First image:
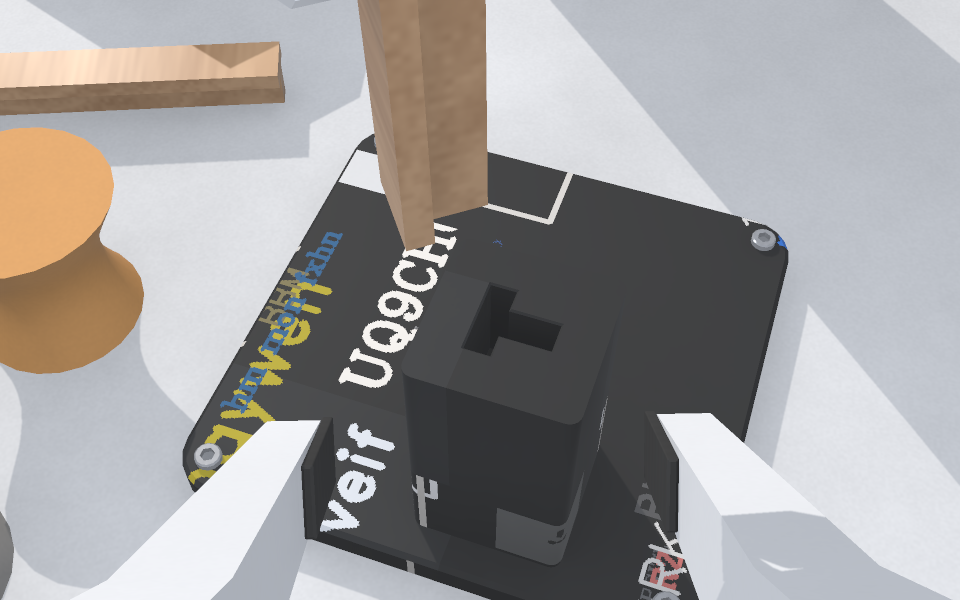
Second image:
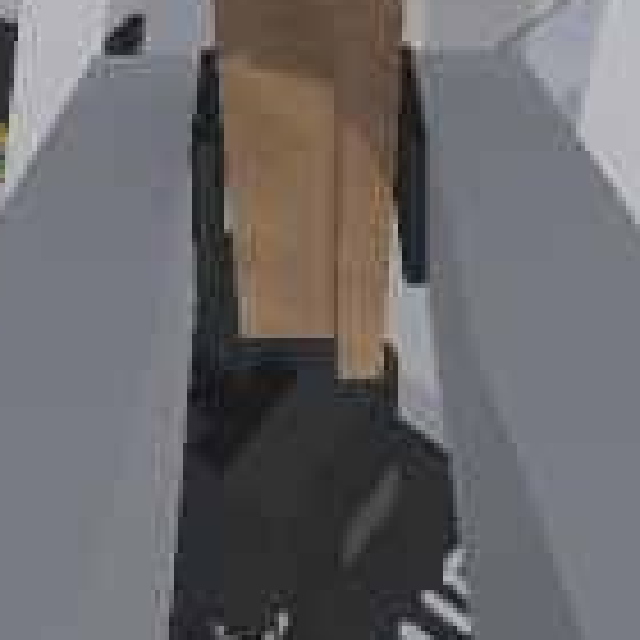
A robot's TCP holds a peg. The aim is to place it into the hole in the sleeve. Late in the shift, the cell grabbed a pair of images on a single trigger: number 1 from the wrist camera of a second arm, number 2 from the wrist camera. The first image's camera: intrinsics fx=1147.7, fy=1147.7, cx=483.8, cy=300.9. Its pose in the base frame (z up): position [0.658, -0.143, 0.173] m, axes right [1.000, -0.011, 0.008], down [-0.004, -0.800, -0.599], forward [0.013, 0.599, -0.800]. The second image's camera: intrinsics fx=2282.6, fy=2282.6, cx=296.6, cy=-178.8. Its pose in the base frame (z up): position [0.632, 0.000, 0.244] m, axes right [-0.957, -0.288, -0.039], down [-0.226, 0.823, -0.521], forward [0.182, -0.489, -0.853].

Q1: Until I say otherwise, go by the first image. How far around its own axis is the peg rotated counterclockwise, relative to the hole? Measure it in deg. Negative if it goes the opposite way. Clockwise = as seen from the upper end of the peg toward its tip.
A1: +38
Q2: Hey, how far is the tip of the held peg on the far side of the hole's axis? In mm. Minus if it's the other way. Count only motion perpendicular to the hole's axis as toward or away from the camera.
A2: -0.7
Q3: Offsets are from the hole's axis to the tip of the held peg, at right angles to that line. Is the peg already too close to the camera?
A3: Yes
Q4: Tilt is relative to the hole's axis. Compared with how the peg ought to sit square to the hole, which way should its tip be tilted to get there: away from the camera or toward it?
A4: Toward it
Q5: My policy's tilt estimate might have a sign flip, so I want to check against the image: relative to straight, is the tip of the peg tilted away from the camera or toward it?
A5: The tip is tilted away from the camera.
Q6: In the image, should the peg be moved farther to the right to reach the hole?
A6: Yes
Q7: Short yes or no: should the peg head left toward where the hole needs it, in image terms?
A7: No
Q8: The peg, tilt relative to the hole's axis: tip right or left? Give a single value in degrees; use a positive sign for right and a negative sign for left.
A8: +1
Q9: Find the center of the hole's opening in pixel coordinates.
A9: (516, 326)
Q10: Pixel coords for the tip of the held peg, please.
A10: (438, 203)
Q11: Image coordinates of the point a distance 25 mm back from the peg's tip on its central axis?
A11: (427, 40)
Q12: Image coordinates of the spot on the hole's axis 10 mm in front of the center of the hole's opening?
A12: (519, 279)
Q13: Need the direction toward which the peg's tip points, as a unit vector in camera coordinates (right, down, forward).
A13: [0.01, 0.56, 0.83]
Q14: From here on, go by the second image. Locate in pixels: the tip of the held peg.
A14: (310, 313)
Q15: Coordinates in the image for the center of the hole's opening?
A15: (210, 384)
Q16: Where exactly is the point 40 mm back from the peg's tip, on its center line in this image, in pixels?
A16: (306, 74)
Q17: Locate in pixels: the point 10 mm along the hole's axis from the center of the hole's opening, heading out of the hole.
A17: (201, 347)
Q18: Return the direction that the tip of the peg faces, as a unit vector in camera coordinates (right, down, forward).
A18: [0.01, 0.55, 0.83]
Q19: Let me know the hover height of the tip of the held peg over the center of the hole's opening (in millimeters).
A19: 24.9 mm
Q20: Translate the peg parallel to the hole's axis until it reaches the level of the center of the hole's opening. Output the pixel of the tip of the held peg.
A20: (319, 410)
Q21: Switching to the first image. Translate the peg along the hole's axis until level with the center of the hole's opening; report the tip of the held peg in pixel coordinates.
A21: (442, 329)
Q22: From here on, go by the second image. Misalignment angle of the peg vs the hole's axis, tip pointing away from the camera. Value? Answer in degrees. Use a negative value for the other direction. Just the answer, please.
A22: -2
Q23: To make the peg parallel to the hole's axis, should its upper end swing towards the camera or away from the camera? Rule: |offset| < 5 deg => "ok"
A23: ok
